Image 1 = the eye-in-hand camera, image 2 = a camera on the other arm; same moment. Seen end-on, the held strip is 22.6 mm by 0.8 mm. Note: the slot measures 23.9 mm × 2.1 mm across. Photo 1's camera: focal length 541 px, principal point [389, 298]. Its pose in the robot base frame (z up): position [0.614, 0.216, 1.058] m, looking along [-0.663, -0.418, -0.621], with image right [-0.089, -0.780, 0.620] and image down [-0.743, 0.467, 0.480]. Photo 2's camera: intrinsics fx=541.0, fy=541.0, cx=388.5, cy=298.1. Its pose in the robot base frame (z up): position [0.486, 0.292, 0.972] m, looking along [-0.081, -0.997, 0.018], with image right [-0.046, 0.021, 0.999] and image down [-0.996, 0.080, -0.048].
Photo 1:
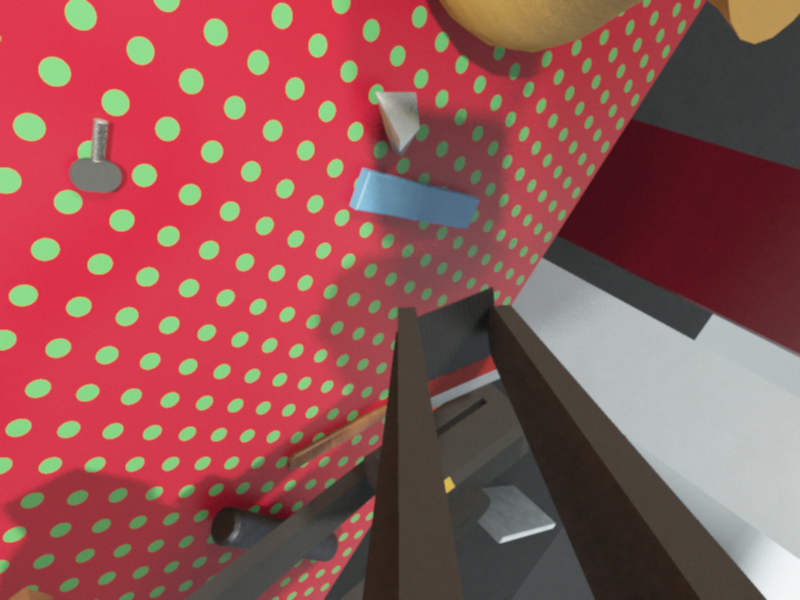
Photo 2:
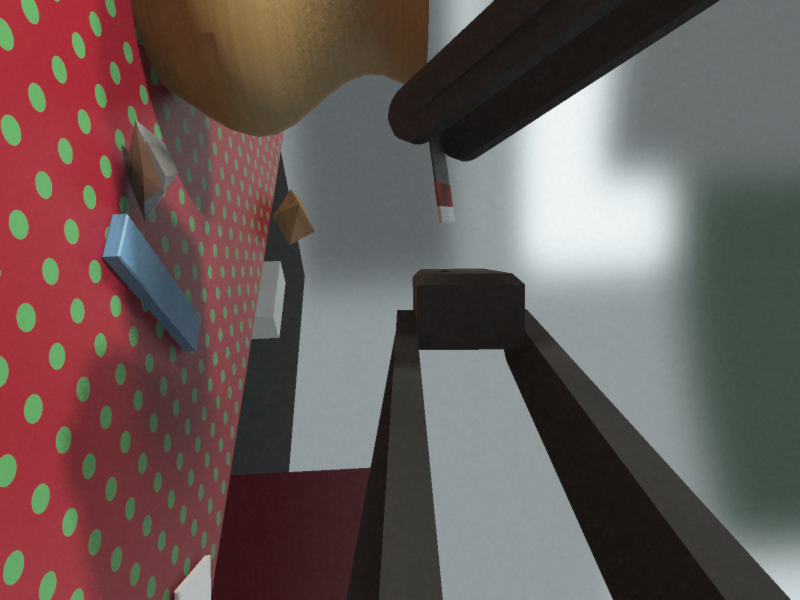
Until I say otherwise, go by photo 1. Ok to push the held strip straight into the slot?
Not yet. Tilt the held strip's rear end 7° right and 4° toward the camera, pivoting on its leading end. Roll it 14° counterclockwise, as seen from its rear end. Move the held strip 2 mm left and 1 mm toward the camera. Then slide it straight in.
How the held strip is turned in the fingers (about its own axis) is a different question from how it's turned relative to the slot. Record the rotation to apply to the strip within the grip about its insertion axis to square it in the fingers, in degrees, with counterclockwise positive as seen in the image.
-21°
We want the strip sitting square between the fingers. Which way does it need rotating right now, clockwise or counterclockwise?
It needs rotating clockwise, by 21°.
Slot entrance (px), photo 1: [454, 420]
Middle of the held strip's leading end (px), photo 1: [463, 392]
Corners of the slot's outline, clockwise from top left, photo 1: [419, 440], [482, 397], [487, 401], [424, 446]
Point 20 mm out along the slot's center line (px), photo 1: [455, 377]
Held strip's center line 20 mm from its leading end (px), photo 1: [456, 340]
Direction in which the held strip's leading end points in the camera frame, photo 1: [0.18, 0.77, 0.61]
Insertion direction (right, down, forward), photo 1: [0.07, 0.73, 0.68]
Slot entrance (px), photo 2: [444, 270]
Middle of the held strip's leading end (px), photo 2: [447, 222]
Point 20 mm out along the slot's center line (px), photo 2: [444, 192]
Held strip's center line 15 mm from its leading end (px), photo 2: [440, 164]
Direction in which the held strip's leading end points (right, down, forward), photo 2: [0.15, 0.98, 0.11]
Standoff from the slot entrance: 13 mm
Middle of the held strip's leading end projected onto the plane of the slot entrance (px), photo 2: [447, 270]
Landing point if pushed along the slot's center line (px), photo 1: [462, 419]
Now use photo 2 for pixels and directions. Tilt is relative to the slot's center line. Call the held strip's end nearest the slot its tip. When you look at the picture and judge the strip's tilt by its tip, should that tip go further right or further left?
The tip should go further left.
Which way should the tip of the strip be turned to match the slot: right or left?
Left
